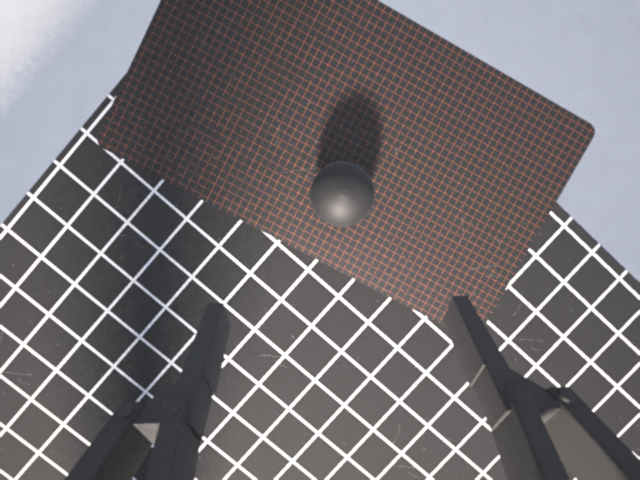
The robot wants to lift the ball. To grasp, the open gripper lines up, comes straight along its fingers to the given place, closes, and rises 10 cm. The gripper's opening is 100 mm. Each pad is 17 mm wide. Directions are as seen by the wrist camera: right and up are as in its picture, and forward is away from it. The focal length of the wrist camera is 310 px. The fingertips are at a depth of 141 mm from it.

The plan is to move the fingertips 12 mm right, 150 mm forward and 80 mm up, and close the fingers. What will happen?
It's held firmly, and lifts cleanly.

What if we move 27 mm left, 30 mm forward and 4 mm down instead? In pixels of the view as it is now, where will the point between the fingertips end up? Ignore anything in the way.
(285, 305)

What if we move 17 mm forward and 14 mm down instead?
(336, 330)
